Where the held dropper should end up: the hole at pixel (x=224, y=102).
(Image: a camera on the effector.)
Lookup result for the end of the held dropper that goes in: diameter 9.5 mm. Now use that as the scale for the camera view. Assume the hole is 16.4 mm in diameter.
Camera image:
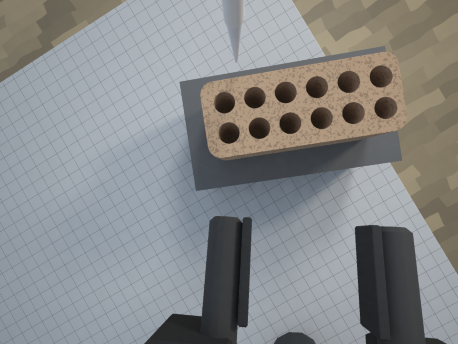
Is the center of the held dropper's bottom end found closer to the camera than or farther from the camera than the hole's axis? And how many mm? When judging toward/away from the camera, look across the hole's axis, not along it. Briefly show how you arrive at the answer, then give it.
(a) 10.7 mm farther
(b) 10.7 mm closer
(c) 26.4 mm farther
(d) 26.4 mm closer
Bottom at (236, 61), hole at (224, 102)
Gap along the axis ≈ 7.5 mm
Pushed straight in, it lands at (236, 65)
Its miss has a component of 34.6 px farther from the camera
Scale that way ≈ 1.31 px/mm
Offset = 34.6 / 1.31 = 26.4 mm
Answer: c
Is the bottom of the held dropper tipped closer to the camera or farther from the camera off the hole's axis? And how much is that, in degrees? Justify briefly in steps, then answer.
If it were straight, the held dropper would be seen about 24° from end-on
It's seen about 24° from end-on
Its back end leans 24 - 24 = 0°
Answer: 0°
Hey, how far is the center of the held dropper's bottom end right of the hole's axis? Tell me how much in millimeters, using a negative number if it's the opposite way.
13.2
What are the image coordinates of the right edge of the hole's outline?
(235, 101)
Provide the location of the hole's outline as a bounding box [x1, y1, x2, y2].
[213, 91, 235, 113]
